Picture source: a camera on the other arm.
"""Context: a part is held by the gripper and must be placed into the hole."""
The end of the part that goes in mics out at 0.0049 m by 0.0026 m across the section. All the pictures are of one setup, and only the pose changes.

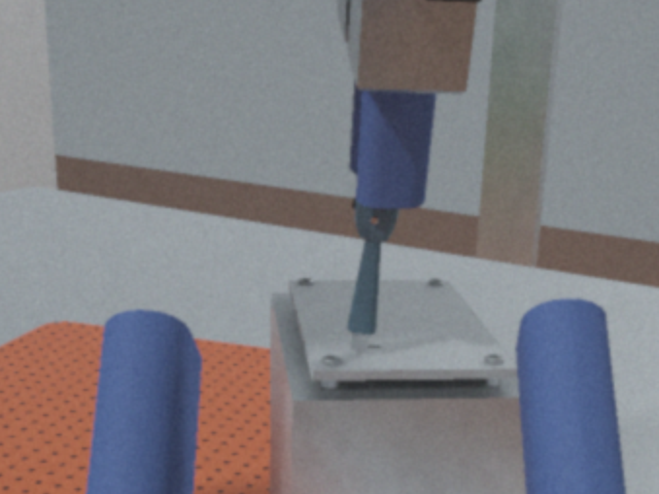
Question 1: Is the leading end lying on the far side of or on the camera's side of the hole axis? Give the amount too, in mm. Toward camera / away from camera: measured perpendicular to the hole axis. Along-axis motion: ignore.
6.4 mm to the camera's side

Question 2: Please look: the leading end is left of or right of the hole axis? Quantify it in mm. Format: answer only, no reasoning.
3.4 mm left
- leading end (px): (359, 349)

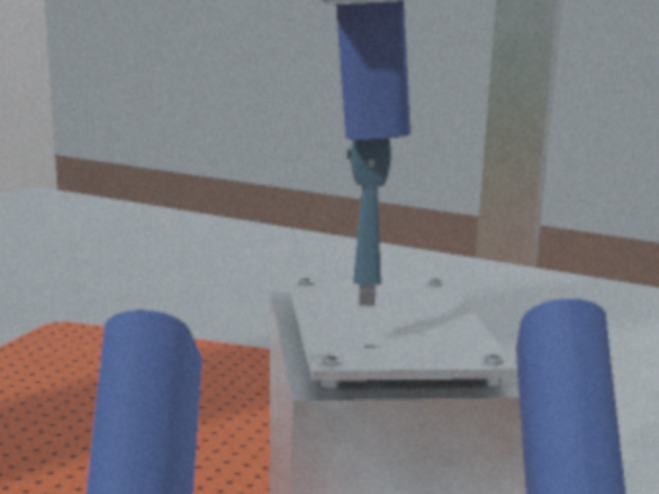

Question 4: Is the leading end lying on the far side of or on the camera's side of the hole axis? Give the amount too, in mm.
2.9 mm to the far side

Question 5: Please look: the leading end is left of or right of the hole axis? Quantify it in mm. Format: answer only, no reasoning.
1.8 mm left
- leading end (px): (366, 305)

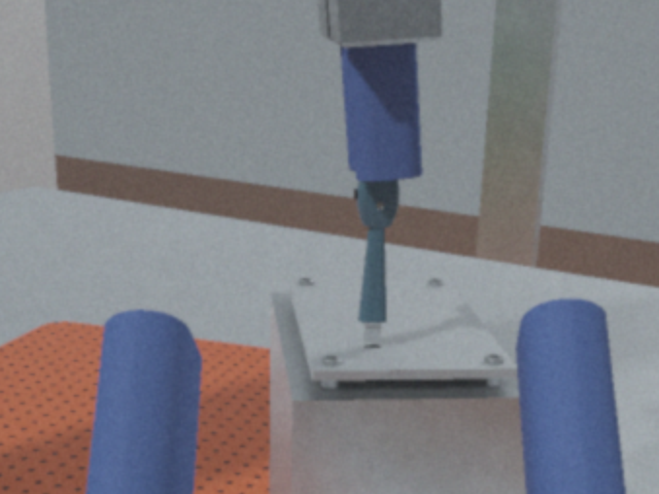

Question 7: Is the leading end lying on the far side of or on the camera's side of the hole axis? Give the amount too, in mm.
0.0 mm

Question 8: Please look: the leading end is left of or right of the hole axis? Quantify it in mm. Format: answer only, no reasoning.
0.0 mm
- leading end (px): (371, 341)

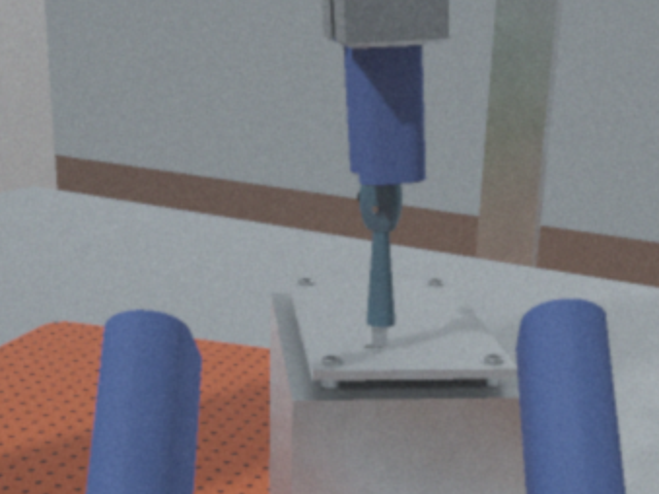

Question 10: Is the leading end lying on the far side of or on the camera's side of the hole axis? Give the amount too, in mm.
1.7 mm to the camera's side

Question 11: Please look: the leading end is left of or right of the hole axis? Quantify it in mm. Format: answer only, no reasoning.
2.6 mm right
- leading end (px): (380, 344)

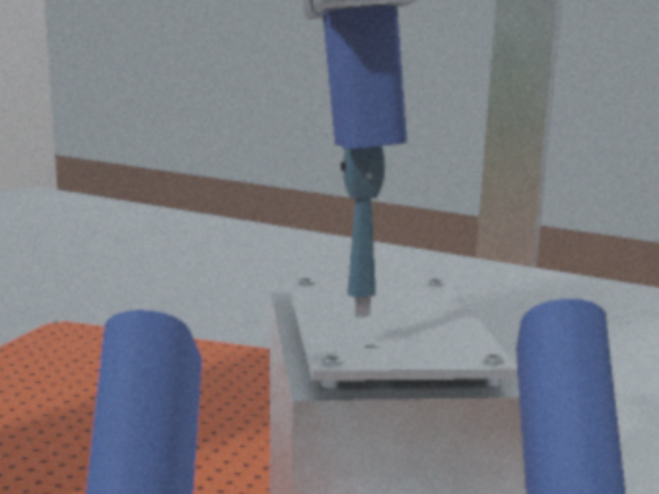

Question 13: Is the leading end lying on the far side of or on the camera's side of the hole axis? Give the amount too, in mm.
1.1 mm to the far side

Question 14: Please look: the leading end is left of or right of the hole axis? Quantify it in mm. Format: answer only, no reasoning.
3.2 mm left
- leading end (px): (361, 316)

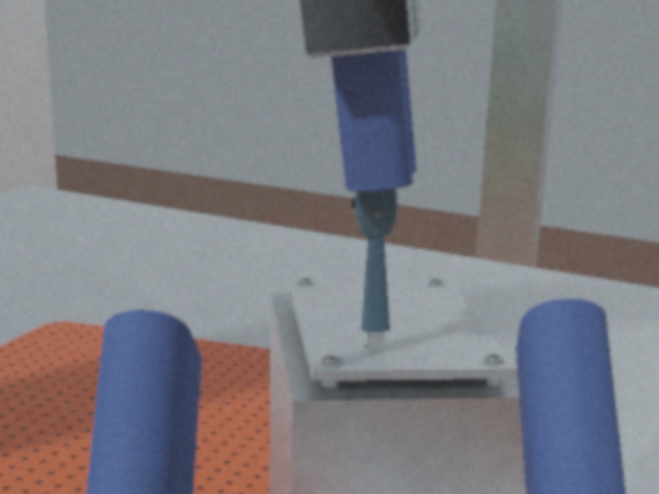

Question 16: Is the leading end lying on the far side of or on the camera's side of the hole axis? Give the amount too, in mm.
3.7 mm to the camera's side

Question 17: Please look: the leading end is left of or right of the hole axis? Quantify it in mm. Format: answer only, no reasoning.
1.2 mm right
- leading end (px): (375, 349)

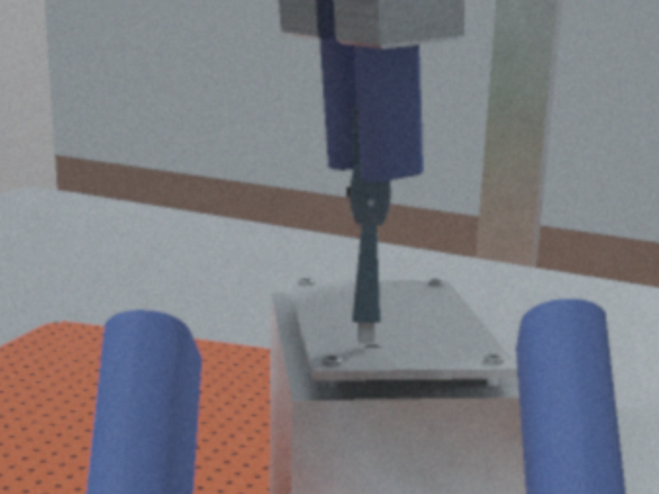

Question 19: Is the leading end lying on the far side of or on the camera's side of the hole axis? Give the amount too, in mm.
2.6 mm to the camera's side

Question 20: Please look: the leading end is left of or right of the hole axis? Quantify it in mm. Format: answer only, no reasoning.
1.7 mm left
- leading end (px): (365, 342)

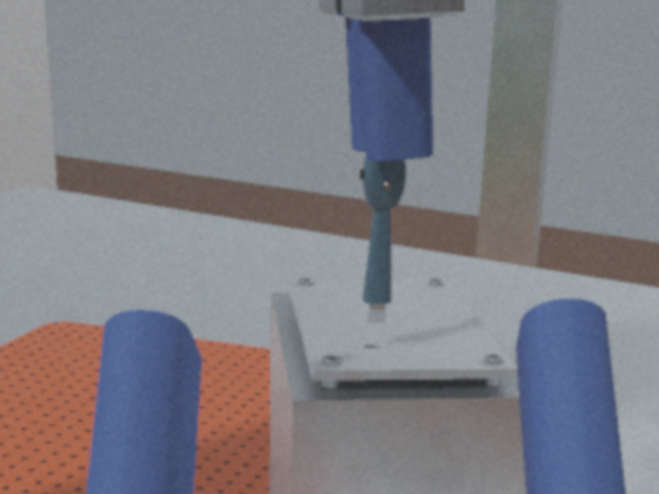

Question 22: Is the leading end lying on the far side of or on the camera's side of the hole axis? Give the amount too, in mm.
0.8 mm to the camera's side

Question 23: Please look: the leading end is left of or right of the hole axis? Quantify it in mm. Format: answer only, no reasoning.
0.9 mm right
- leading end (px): (375, 321)
